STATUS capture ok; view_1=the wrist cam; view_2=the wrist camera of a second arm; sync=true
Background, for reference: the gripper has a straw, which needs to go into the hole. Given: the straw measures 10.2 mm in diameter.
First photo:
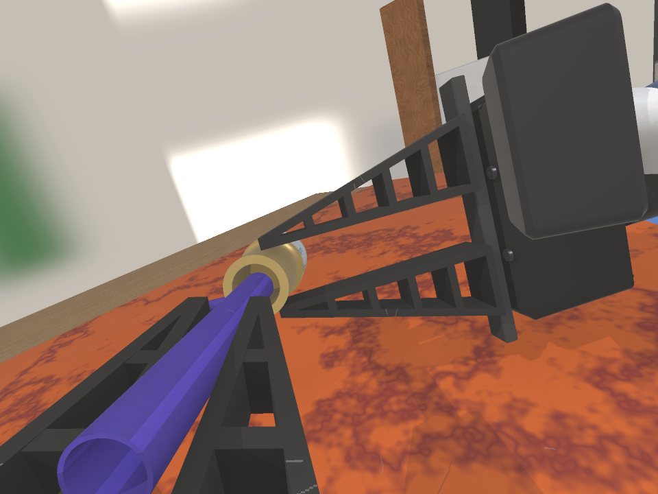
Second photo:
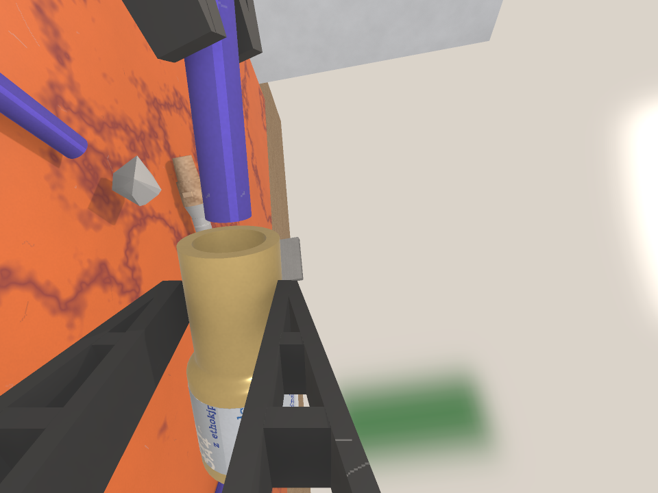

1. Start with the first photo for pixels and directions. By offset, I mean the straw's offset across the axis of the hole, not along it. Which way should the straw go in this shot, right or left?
It should go left.
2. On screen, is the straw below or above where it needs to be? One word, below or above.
above
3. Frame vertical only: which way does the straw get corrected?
Toward the bottom
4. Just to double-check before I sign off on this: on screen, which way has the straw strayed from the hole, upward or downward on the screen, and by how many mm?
Upward, 2 mm
